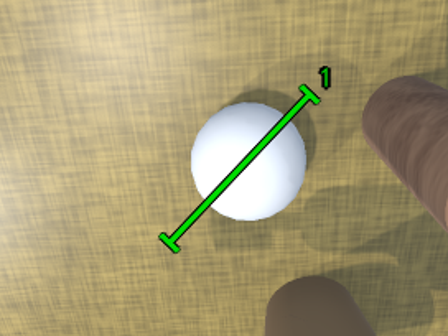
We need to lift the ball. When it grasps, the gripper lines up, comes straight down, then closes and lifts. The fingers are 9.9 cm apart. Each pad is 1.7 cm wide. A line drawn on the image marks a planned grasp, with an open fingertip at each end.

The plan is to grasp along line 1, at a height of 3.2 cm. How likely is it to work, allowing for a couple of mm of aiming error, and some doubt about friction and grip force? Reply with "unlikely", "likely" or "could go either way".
likely
